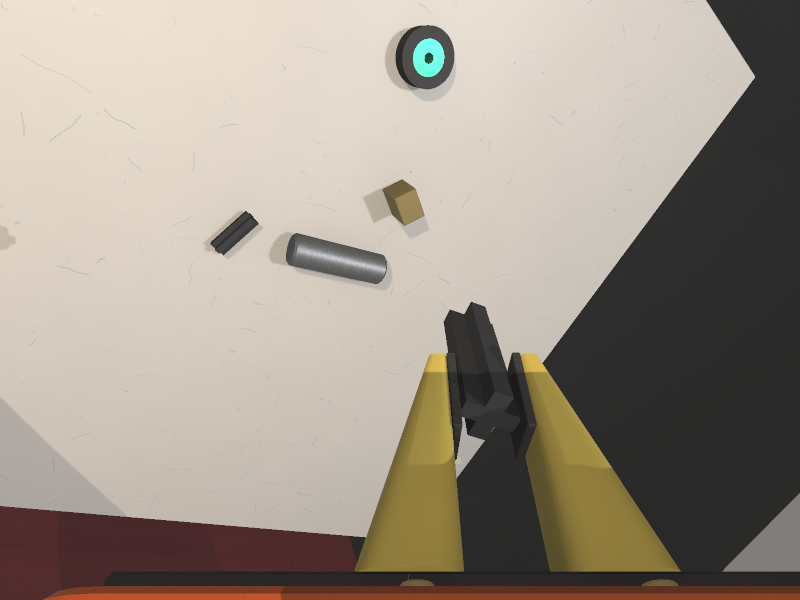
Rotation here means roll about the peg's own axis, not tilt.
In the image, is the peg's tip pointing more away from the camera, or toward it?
away
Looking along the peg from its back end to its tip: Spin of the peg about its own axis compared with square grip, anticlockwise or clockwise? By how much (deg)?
clockwise, 21°
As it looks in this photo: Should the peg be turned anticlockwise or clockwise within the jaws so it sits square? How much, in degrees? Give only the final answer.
anticlockwise, 21°
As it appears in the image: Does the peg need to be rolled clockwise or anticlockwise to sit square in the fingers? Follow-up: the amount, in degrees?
anticlockwise, 21°
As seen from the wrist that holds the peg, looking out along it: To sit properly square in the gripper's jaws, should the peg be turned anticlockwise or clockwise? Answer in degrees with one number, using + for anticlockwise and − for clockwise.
21
